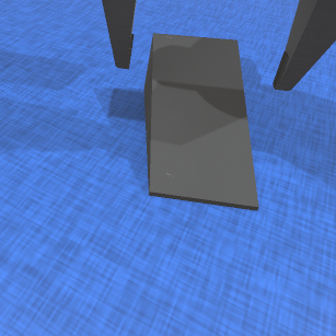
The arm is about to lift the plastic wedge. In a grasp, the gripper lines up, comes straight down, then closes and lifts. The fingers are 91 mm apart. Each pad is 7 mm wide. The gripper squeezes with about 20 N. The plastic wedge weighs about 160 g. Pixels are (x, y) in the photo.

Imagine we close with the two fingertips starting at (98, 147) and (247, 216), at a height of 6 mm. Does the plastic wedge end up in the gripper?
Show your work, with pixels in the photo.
Way in: clear.
The fingers overlap it by 4 mm from their tips.
They meet a corner or a slope.
That's too steep for friction to hold.
Answer: No.
